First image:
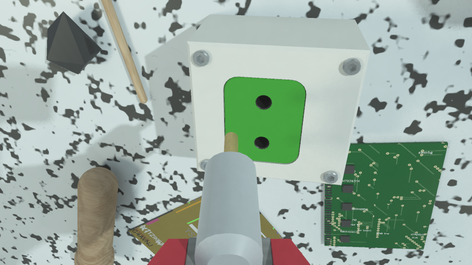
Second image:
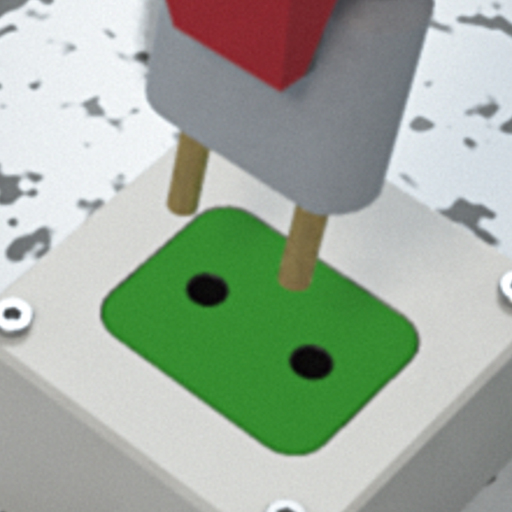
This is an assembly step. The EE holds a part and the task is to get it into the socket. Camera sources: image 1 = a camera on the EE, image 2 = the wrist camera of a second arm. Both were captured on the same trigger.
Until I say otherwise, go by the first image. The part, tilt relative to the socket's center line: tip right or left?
Left

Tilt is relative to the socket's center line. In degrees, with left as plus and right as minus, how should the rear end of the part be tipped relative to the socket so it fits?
+9°

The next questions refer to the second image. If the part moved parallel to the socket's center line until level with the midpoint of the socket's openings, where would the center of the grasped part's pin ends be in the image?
[220, 359]

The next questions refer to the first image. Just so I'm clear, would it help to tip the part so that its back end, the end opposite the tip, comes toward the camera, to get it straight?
No

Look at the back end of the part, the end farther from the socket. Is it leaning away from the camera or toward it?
Toward it

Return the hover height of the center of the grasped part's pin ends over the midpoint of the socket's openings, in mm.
26.1

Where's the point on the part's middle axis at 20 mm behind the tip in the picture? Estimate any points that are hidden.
[230, 200]

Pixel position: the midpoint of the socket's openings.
[262, 123]

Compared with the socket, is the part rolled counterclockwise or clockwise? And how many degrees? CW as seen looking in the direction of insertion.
0°

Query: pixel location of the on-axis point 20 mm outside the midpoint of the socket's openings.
[257, 152]

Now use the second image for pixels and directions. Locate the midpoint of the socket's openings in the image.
[258, 325]

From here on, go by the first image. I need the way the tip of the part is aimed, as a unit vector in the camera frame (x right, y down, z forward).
[0.00, -0.52, 0.85]

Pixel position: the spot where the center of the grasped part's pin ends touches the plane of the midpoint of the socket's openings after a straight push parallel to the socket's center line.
[242, 121]

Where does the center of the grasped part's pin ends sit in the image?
[231, 160]

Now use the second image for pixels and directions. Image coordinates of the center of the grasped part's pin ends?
[236, 244]

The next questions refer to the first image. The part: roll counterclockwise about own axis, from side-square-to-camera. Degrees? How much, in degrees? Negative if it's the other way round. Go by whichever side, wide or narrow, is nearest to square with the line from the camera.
1

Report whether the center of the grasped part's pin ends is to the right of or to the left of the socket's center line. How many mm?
8.2 mm left

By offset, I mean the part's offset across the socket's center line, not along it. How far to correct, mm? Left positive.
-8.2 mm

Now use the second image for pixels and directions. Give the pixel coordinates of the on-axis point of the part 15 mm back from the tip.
[256, 161]

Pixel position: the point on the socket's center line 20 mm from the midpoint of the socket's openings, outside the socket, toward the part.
[272, 238]

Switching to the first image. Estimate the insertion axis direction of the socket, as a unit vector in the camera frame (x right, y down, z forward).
[0.15, -0.54, 0.83]

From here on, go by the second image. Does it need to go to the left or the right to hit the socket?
right

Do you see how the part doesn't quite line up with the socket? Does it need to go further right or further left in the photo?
It needs to go further right.
